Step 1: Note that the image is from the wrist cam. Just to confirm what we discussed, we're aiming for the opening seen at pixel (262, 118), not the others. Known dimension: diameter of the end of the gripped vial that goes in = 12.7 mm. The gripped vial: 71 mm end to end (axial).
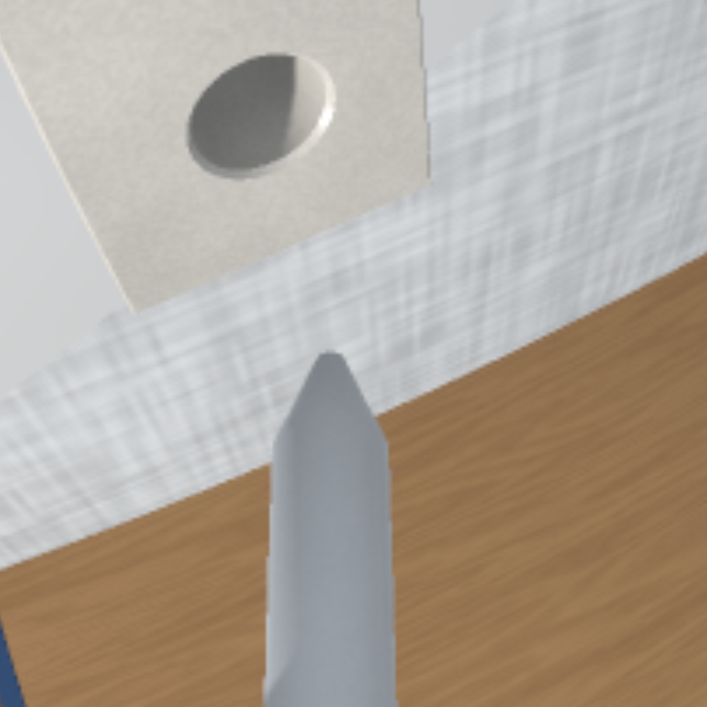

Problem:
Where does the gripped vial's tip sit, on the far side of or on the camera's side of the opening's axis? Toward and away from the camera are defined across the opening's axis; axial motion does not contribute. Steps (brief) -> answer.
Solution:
Tip at [330, 359], opening at [262, 118]
Gap along the axis ≈ 10.5 mm
Pushed straight in, it lands at [294, 293]
Its miss has a component of 166.4 px away from the camera
Scale that way ≈ 5.77 px/mm
Offset = 166.4 / 5.77 = 28.8 mm
So: far side
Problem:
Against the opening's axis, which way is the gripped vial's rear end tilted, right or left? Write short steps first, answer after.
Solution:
Tip at [330, 359]
30 mm back along its center line: [330, 612]
If it were straight, that would be at [454, 581]
The difference has a component of 121.9 px left
At about 9.93 px/mm, that's 121.9 / 9.93 = 12.3 mm
Its rear end leans asin(12.3 / 30) = 24° that way, so its tip points right
So: left
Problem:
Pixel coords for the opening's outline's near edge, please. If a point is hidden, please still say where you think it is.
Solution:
[237, 70]
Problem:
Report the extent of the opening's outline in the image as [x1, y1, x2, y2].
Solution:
[193, 58, 328, 173]
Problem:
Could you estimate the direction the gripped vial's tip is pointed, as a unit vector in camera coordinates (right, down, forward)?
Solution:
[0.00, -0.75, 0.66]
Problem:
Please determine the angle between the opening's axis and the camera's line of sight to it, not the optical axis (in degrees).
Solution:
45°
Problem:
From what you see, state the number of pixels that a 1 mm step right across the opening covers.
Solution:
10.2
